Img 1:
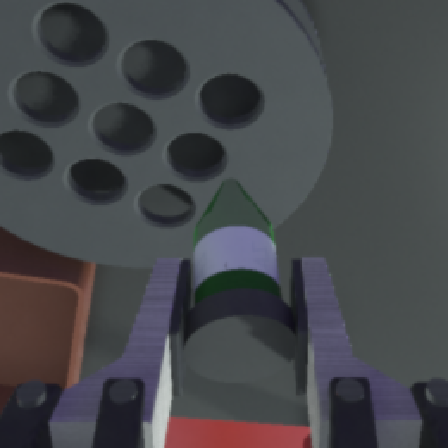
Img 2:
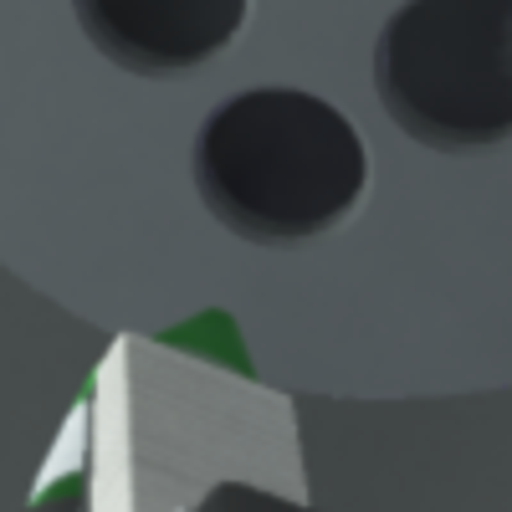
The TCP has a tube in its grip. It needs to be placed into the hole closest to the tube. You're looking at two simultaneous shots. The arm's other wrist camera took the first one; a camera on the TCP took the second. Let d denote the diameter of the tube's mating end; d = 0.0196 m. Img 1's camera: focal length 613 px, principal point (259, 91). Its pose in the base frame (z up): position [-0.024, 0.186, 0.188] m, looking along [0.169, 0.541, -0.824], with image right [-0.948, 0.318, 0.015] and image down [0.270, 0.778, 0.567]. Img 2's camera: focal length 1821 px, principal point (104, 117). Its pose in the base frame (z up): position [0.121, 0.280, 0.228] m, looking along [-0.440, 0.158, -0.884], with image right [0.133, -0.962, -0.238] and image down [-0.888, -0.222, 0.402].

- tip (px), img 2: (216, 327)
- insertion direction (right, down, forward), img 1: [-0.01, -0.57, 0.82]
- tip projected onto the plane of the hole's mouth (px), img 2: (273, 172)
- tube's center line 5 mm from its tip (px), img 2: (205, 354)
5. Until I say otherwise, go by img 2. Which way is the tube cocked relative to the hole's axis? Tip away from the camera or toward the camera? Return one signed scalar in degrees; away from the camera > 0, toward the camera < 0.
-4
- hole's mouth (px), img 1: (229, 102)
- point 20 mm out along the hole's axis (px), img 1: (228, 141)
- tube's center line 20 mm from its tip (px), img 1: (233, 241)
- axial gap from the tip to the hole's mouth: 38.1 mm
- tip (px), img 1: (230, 185)
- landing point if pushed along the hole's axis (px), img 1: (233, 103)
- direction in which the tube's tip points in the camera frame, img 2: [0.27, -0.45, 0.85]
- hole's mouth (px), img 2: (282, 168)
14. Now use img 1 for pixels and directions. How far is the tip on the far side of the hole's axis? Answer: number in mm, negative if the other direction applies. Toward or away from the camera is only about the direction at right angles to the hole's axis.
+0.6
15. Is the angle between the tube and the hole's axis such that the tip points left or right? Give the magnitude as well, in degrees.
left, 4°
